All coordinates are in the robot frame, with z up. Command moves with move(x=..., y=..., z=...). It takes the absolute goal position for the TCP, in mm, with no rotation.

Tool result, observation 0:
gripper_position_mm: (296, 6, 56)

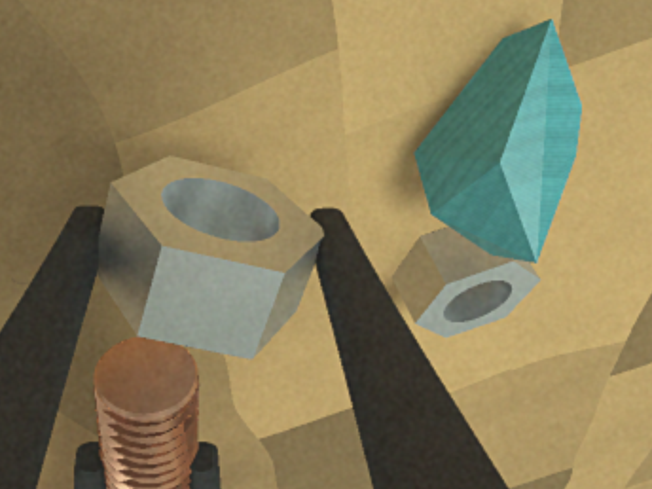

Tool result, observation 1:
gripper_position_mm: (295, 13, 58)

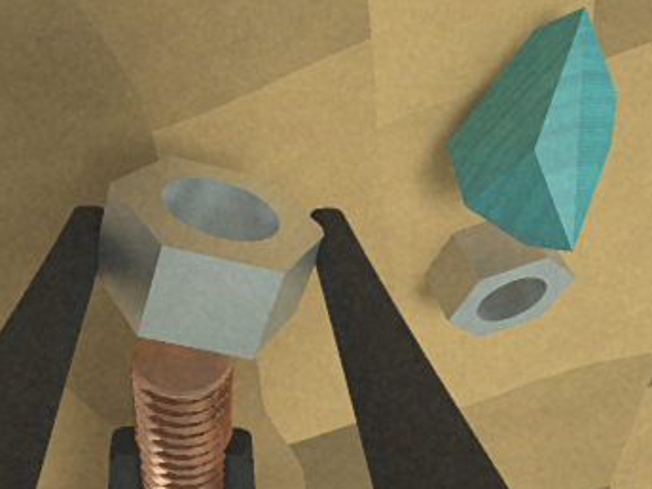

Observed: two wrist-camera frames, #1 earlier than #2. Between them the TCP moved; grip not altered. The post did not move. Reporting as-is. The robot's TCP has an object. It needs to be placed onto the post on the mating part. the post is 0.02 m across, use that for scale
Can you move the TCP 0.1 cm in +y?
move(x=295, y=14, z=58)
